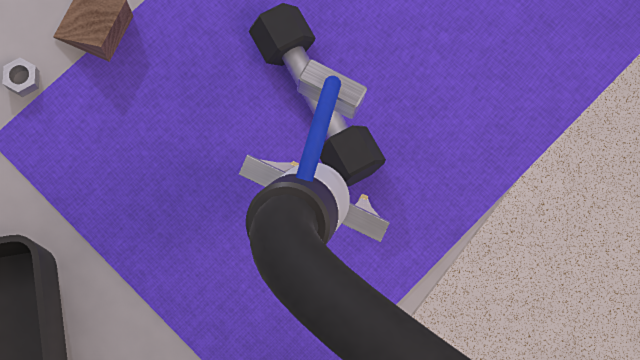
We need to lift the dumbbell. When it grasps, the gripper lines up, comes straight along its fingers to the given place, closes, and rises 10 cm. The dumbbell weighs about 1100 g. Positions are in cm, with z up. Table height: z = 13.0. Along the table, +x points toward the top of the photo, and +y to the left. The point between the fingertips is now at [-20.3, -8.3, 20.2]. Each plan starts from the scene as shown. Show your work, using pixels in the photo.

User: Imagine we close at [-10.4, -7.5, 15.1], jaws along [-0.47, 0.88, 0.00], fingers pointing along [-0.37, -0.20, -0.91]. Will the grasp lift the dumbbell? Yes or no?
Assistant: Open fingertips: [290, 112] and [347, 83]
Their height above the table: 2.1 cm
Way in: clear.
The fingers overlap it by 1.9 cm from their tips.
Width at the pads: 2.3 cm
Once gripped, the pads press on it head-on.
Weight: about 1100 g
Center of mass: [316, 94]
The pads can hold that.
Answer: Yes

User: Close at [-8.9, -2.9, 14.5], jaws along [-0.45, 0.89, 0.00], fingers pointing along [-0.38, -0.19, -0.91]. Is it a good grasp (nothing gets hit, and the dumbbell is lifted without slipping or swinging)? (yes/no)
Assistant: Open fingertips: [244, 98] and [302, 71]
Their height above the table: 1.5 cm
Way in: a finger hits the dumbbell at [294, 43].
Answer: no

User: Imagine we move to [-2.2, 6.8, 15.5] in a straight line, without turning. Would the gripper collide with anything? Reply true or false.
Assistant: Path of the gripper's tip: [328, 183] to [178, 19]
Height above the table: 7.2 cm to 2.5 cm
Nothing is in the way.
Answer: false

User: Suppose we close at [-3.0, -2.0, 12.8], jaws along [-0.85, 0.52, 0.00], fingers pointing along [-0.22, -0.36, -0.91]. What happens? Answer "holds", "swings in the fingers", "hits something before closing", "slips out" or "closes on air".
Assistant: Open fingertips: [249, 61] and [282, 11]
Their height above the table: -0.2 cm
Way in: a finger hits the table at [242, 63].
Answer: hits something before closing

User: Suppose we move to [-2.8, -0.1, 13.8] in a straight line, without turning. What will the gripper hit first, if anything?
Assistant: Path of the gripper's tip: [328, 183] to [247, 31]
Height above the table: 7.2 cm to 0.8 cm
After 6.9 cm, a finger hits the dumbbell at [334, 147].
Answer: The dumbbell
